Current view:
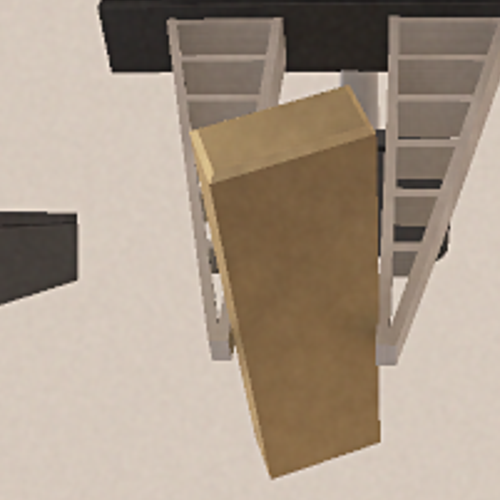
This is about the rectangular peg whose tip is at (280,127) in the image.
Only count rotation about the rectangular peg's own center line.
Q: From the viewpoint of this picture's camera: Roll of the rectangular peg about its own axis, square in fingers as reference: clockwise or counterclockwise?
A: counterclockwise

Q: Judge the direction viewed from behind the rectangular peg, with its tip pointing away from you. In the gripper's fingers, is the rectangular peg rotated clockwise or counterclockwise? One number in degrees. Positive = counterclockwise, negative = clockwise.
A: -24

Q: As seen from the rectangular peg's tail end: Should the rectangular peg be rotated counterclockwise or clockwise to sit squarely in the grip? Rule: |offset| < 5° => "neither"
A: counterclockwise

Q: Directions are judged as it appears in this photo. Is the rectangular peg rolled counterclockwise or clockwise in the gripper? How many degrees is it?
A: 24° counterclockwise
